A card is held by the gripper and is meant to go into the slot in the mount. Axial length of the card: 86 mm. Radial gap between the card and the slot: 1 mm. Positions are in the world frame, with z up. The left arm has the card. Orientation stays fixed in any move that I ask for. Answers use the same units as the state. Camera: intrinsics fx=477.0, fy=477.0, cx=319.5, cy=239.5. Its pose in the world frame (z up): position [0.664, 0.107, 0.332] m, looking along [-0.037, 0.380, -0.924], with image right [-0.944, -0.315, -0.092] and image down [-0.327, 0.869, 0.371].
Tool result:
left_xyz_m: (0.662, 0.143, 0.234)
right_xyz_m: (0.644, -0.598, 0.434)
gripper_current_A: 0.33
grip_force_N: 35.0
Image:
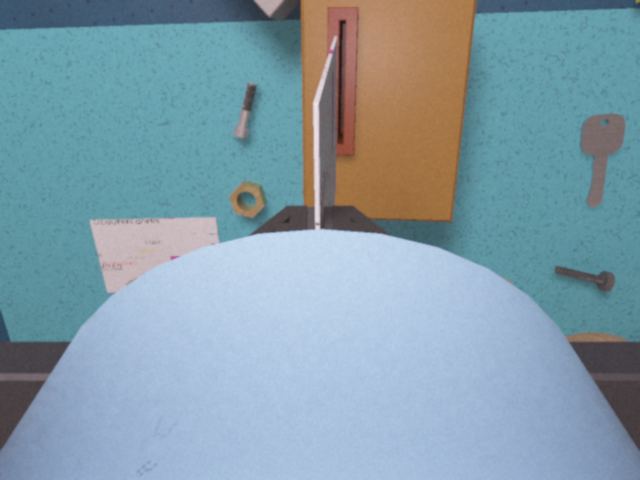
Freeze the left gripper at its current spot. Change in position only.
(0.000, 0.000, 0.000)
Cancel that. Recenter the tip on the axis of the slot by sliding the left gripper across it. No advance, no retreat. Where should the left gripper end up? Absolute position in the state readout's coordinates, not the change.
(0.665, 0.137, 0.234)
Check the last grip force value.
35.0 N
